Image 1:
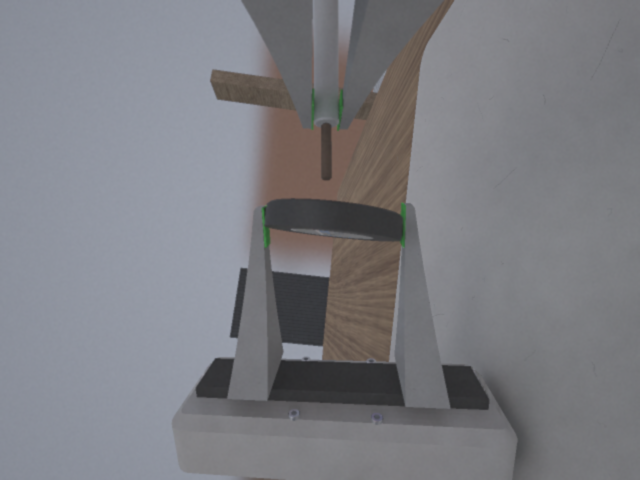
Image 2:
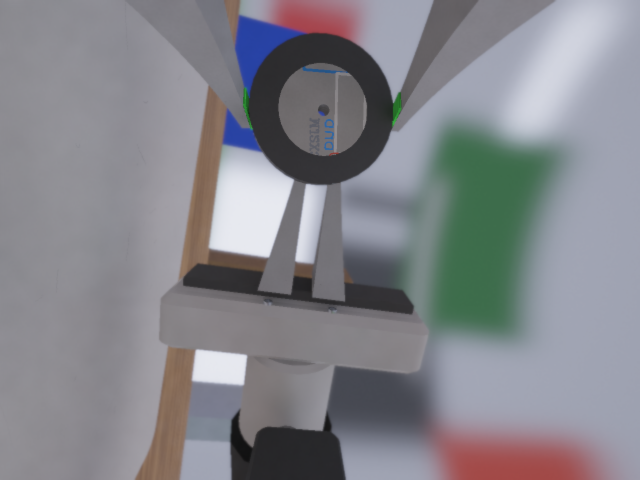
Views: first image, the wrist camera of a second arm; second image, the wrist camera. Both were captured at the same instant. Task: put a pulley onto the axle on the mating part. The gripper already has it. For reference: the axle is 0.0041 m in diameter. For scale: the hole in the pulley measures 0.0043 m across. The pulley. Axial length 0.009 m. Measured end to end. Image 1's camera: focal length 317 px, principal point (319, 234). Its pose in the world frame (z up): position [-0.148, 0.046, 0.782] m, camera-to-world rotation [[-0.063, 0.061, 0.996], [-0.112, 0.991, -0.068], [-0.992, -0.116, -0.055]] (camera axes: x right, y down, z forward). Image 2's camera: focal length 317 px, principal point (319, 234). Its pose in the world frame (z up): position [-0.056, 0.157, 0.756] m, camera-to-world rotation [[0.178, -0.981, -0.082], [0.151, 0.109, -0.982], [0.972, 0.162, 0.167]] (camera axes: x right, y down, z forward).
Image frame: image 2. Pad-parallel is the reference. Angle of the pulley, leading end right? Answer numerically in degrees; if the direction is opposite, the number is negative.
-7
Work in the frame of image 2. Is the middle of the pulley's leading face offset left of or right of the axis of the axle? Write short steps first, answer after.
Leading end at (319, 117), axle at (323, 148)
Gap along the axis ≈ 10.5 mm
Pushed straight on, it lands at (318, 123)
Its miss has a component of 5.1 px left
Scale that way ≈ 2.29 px/mm
Offset = 5.1 / 2.29 = 2.2 mm
=> left
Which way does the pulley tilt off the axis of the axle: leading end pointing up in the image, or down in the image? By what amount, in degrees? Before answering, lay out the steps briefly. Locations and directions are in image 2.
Leading end at (319, 117)
10 mm back along its center line: (323, 109)
If it were straight, that would be at (320, 109)
The difference has a component of 0.0 px down in the image
At about 2.78 px/mm, that's 0.0 / 2.78 = 0.0 mm
Its back end leans asin(0.0 / 10) = 0° that way
=> 0°
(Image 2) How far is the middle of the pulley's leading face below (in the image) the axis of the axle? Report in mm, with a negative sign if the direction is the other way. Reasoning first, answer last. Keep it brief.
Leading end at (319, 117), axle at (323, 148)
Gap along the axis ≈ 10.5 mm
Pushed straight on, it lands at (318, 123)
Its miss has a component of 24.7 px up in the image
Scale that way ≈ 2.34 px/mm
Offset = 24.7 / 2.34 = 10.6 mm
=> -10.6
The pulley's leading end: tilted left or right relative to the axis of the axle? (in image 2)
left
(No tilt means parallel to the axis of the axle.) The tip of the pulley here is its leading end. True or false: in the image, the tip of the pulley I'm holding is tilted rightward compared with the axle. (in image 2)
False
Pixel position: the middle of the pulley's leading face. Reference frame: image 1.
(334, 211)
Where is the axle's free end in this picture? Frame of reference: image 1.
(326, 179)
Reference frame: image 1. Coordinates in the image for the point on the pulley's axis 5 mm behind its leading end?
(333, 223)
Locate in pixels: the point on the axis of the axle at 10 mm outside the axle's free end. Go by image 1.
(326, 206)
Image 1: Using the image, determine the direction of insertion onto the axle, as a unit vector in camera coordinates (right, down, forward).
[0.00, -1.00, 0.06]
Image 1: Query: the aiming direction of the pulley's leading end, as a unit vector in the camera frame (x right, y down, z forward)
[0.11, -0.99, 0.05]
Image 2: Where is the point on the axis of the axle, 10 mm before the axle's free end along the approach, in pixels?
(325, 144)
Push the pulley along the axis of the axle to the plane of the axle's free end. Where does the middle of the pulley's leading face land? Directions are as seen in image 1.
(334, 185)
